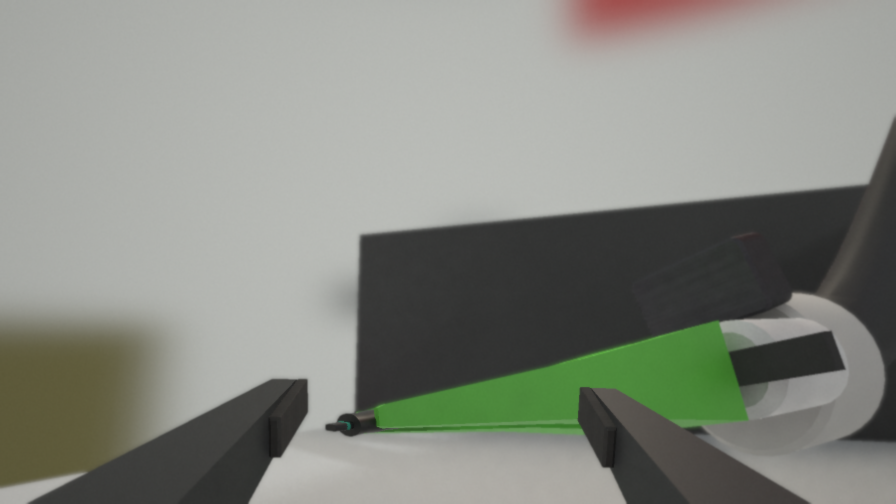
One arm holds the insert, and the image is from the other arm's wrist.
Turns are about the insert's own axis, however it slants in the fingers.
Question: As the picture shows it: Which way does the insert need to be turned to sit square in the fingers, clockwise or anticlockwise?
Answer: Anticlockwise
